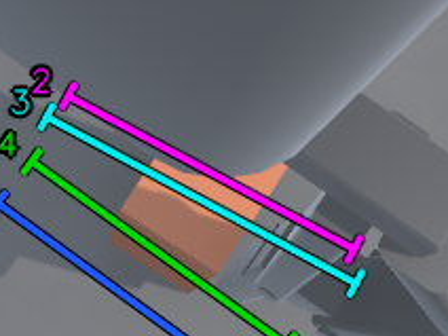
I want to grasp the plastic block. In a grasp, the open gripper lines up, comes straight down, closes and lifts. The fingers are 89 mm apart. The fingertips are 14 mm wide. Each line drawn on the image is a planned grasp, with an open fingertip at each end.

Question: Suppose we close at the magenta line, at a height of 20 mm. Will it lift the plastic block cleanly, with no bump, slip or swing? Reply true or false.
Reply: true
